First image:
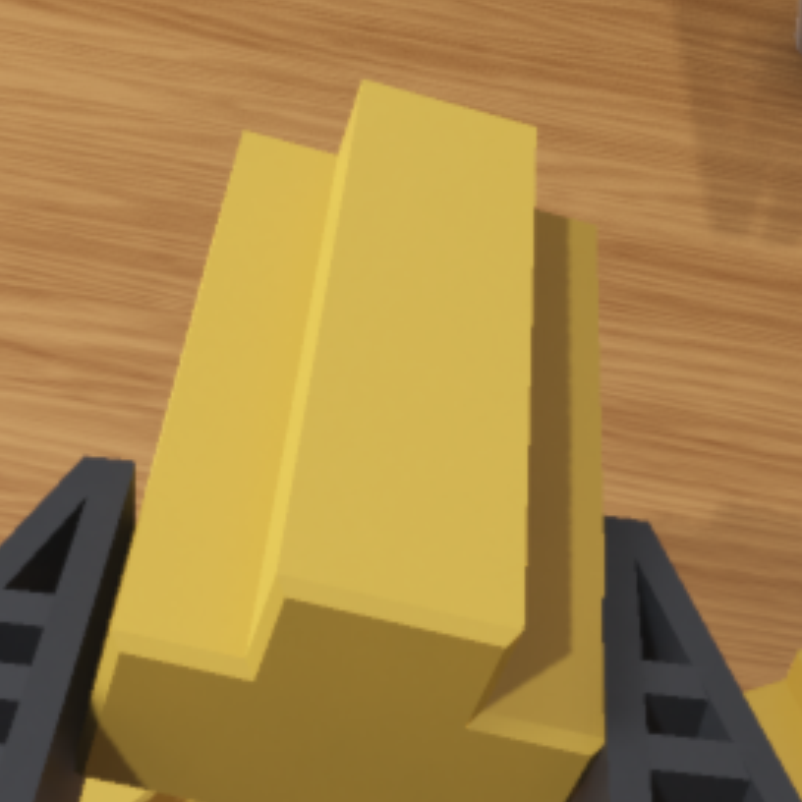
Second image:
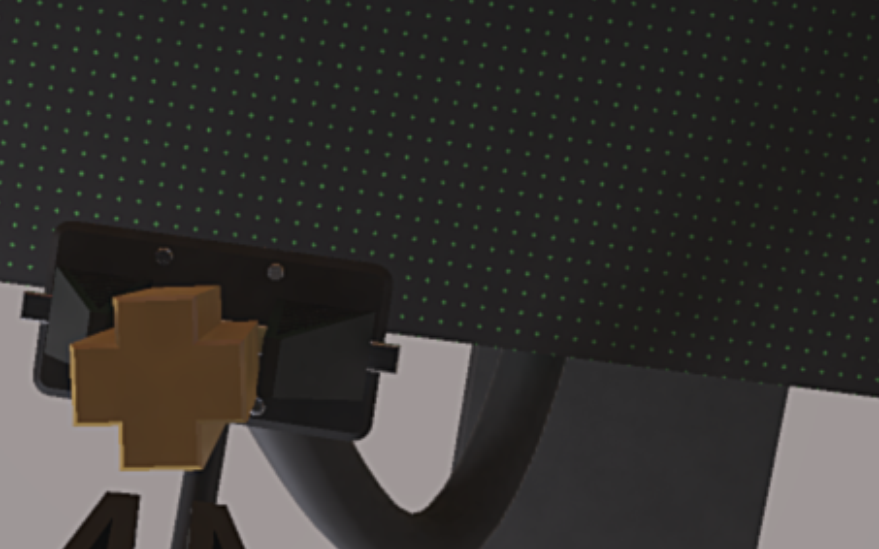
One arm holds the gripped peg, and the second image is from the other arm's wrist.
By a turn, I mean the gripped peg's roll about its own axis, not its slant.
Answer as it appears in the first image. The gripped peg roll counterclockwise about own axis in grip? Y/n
no
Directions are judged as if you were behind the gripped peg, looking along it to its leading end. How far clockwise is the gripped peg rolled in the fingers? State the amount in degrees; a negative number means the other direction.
10
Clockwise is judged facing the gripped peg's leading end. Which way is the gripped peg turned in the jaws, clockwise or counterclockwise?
counterclockwise
